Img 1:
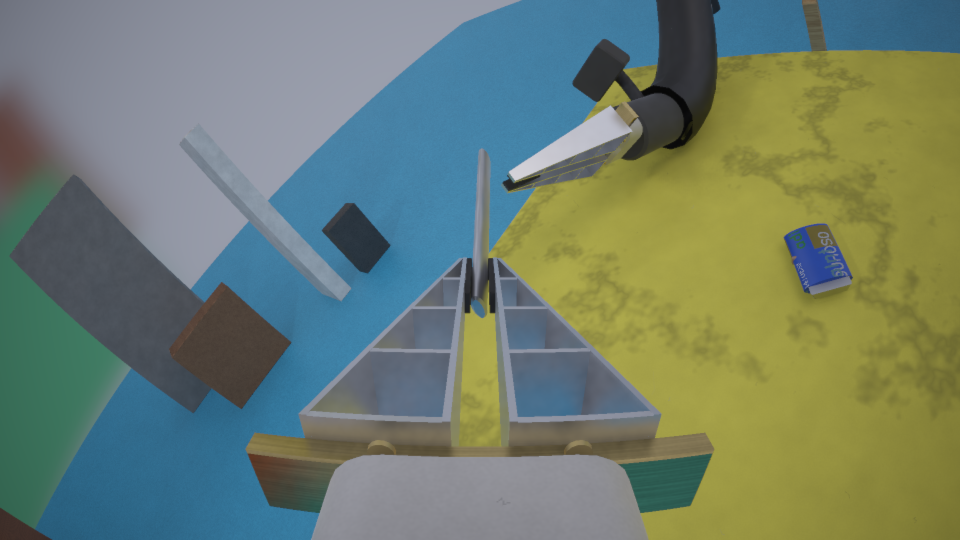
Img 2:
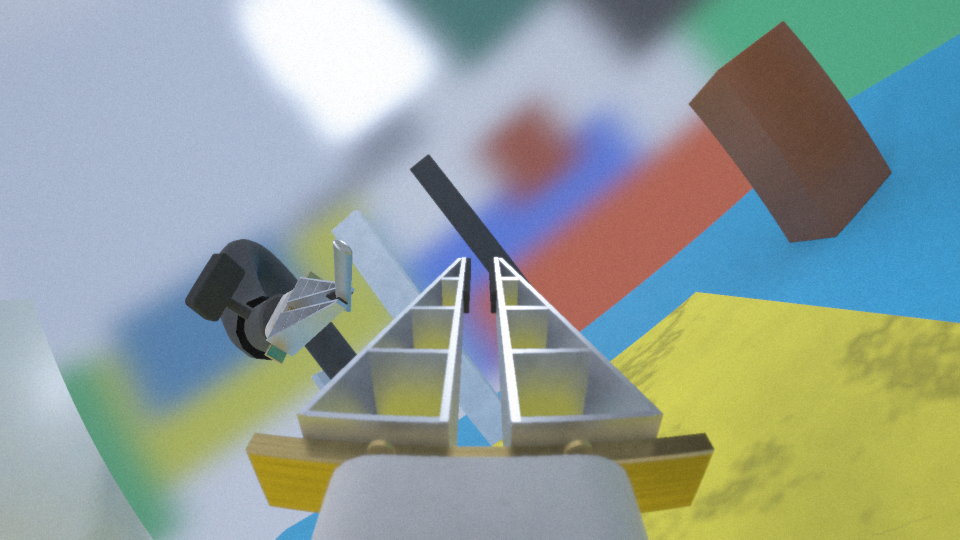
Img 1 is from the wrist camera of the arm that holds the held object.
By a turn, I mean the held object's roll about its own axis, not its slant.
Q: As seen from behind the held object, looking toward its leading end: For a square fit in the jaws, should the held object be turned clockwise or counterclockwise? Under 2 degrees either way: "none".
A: Clockwise
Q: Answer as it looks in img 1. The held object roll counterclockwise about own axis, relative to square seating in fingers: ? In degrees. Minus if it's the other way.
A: 14
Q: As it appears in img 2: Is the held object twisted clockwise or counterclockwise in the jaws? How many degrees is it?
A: Clockwise, 14 degrees
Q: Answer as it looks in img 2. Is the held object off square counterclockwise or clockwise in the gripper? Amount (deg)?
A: Clockwise, 14 degrees
